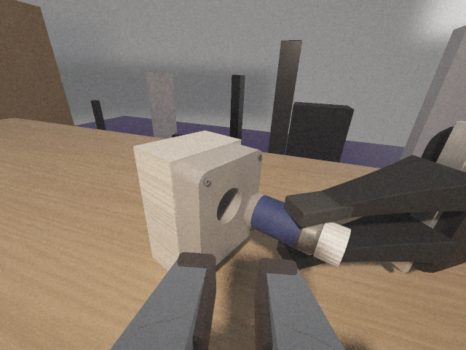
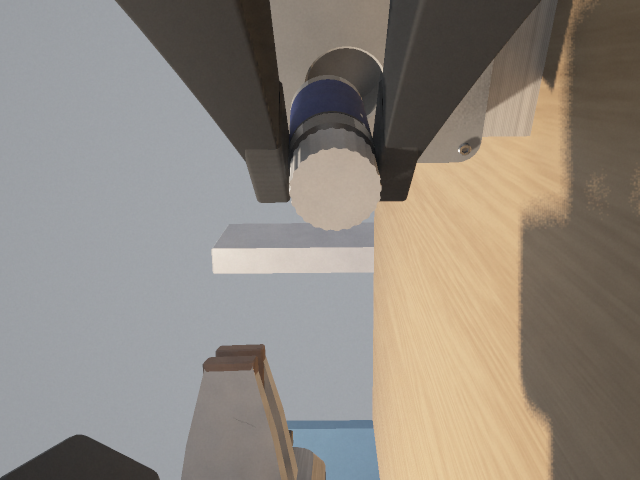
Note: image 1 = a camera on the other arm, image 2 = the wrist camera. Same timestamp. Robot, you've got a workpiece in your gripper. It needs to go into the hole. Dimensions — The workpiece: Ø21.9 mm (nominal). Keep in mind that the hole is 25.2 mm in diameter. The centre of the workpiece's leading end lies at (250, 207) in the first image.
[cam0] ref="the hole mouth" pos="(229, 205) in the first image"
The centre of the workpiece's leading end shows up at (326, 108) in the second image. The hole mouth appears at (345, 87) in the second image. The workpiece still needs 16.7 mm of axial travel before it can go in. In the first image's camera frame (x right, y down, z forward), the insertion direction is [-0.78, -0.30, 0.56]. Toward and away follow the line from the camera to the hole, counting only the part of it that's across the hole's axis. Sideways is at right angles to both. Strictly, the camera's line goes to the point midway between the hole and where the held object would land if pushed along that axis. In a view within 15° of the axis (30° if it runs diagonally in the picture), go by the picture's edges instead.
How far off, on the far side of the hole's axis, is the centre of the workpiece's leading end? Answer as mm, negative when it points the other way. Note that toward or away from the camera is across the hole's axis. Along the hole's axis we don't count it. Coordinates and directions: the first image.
-3.8
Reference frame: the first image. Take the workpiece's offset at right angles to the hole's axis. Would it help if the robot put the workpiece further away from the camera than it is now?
Yes
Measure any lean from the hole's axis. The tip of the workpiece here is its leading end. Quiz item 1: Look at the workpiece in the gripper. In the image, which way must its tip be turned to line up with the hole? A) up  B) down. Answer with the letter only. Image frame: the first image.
A
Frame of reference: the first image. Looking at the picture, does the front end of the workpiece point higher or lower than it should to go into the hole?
lower
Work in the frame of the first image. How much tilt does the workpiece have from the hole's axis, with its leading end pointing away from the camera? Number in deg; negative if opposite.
-5
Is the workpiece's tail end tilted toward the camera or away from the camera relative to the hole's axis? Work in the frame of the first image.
away
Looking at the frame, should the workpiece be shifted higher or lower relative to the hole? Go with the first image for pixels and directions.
Lower
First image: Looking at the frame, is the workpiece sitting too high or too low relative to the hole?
Too high
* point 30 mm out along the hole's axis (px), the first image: (267, 224)
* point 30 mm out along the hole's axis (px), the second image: (348, 128)
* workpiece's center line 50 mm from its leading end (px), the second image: (334, 180)
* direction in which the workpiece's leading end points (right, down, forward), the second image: [-0.02, -0.52, 0.86]
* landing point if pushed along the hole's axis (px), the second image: (327, 87)
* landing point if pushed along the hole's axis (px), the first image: (230, 198)
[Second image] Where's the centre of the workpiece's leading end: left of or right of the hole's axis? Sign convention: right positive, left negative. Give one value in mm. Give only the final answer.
-6.1
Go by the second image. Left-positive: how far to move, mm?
-6.1 mm
